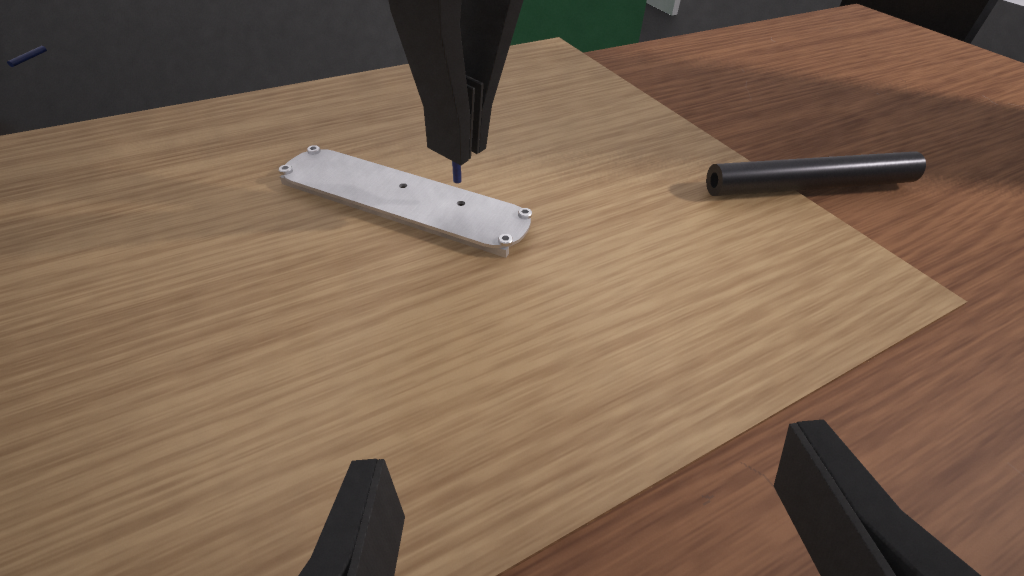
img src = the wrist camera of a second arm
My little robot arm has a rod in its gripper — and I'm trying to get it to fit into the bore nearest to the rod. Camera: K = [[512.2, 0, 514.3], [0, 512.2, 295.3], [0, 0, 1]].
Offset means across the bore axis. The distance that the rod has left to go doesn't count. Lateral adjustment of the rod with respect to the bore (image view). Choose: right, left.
Right
